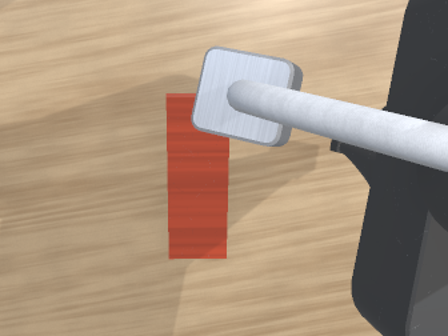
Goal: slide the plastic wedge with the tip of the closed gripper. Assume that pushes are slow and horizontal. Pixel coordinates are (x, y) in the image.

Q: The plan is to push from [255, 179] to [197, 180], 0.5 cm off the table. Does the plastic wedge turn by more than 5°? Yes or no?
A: Yes
